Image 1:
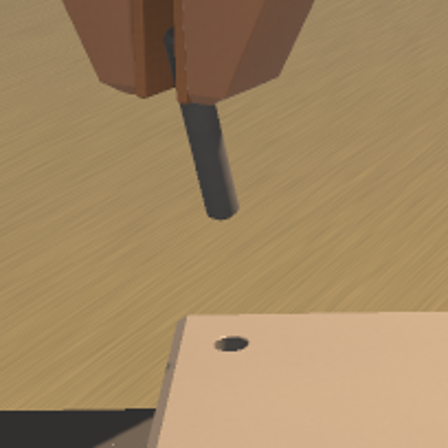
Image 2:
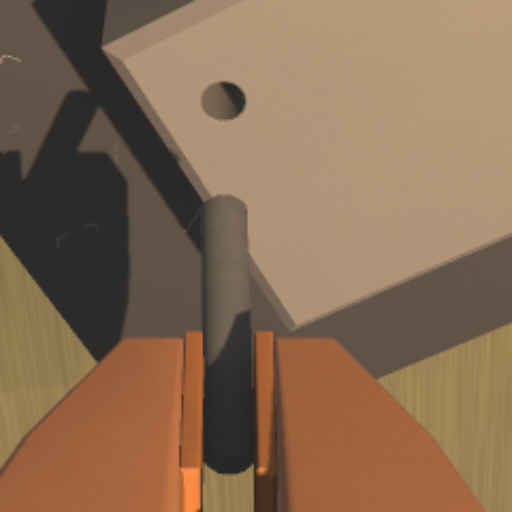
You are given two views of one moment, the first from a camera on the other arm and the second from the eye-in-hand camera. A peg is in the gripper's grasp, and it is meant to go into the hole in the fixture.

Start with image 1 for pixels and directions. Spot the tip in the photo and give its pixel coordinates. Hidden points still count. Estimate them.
(223, 212)
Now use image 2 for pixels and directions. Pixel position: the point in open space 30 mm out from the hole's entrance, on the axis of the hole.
(225, 271)
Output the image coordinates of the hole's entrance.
(223, 102)
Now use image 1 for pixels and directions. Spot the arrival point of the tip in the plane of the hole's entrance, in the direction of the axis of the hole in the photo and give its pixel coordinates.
(228, 344)
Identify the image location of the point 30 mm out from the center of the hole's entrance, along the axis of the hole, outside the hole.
(223, 127)
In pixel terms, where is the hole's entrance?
(230, 343)
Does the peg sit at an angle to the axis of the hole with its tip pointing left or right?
right
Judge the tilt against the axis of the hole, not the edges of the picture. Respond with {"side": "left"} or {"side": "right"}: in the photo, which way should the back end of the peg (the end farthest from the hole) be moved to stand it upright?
{"side": "right"}
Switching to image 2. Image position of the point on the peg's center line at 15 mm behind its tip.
(226, 339)
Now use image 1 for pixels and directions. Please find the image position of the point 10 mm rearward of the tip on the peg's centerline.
(208, 149)
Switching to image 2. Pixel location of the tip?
(223, 205)
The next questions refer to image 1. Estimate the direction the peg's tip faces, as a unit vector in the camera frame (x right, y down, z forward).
[0.13, 0.83, 0.54]
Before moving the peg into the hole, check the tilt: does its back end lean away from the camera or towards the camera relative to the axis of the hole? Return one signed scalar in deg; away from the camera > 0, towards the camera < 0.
-15.6
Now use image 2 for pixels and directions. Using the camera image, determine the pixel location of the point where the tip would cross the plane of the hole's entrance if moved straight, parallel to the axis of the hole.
(222, 106)
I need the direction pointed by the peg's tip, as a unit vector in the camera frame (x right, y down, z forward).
[-0.03, -0.78, 0.62]
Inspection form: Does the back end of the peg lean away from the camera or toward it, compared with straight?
The back end leans 18.0° away from the camera.
